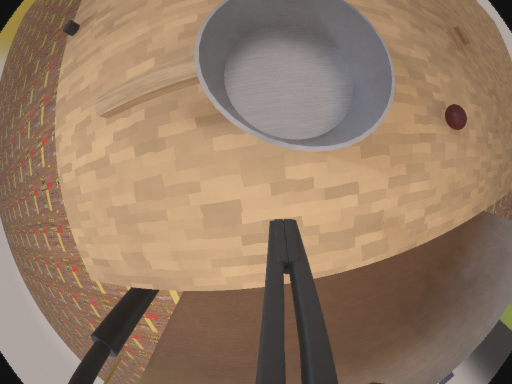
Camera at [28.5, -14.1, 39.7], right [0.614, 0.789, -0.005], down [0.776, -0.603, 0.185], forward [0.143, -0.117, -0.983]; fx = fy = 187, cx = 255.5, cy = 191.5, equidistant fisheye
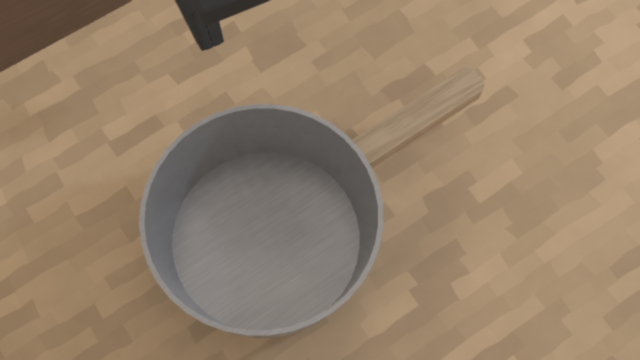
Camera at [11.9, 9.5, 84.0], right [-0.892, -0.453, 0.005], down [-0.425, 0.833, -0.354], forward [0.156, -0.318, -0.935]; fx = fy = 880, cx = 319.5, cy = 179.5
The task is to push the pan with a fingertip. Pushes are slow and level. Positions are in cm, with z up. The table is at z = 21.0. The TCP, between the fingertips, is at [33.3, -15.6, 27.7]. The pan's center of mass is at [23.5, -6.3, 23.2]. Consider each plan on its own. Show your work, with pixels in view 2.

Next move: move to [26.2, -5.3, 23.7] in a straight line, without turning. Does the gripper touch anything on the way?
Path of the gripper's tip: [209, 41] to [231, 221]
Height above the table: 6.7 cm to 2.7 cm
After 4.9 cm, a finger hits the pan at [216, 116].
Answer: Yes

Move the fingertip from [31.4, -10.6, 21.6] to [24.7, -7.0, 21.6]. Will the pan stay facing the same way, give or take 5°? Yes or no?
Center of mass: [271, 227]
Path: [207, 142] to [262, 220]
The line of the push goes through the center of mass.
That leaves almost no lever to turn it.
Answer: Yes

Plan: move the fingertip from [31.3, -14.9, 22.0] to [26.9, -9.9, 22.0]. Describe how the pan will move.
Center of mass: [271, 227]
Path: [234, 95] to [254, 172]
Looking along the push, its line passes 0.1 cm right of the center of mass.
That leaves almost no lever to turn it.
Answer: It slides along with almost no turn.

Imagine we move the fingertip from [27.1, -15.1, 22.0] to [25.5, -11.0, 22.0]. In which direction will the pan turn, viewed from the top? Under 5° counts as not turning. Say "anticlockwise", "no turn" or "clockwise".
Center of mass: [271, 227]
Path: [283, 115] to [277, 168]
Looking along the push, its line passes 0.1 cm right of the center of mass.
That leaves almost no lever to turn it.
Answer: no turn
